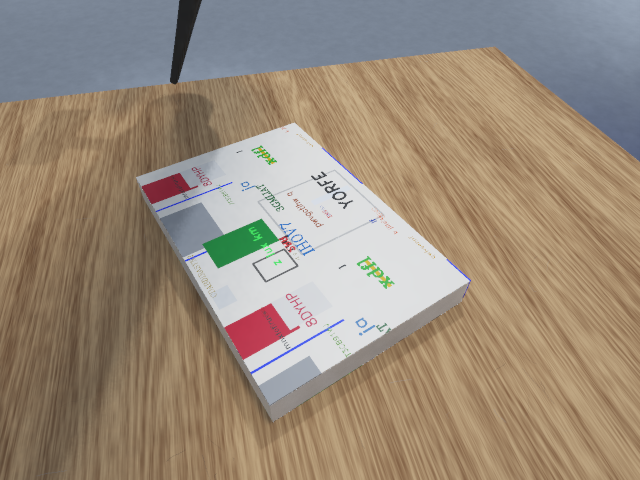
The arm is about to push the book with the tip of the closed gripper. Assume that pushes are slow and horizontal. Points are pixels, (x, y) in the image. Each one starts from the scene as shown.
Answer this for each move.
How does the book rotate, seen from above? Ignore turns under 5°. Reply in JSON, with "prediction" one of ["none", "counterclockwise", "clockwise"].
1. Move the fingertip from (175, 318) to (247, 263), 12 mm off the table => {"prediction": "none"}
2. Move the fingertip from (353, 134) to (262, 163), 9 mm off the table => {"prediction": "counterclockwise"}
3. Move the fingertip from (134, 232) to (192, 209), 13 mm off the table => {"prediction": "clockwise"}
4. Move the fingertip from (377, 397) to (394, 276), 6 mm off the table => {"prediction": "counterclockwise"}
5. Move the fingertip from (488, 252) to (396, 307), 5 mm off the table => {"prediction": "clockwise"}
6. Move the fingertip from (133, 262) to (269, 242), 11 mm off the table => {"prediction": "none"}
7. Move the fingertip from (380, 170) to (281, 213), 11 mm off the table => {"prediction": "counterclockwise"}
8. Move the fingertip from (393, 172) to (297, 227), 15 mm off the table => {"prediction": "none"}
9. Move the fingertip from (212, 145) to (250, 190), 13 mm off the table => {"prediction": "none"}
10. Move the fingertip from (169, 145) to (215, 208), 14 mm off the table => {"prediction": "counterclockwise"}
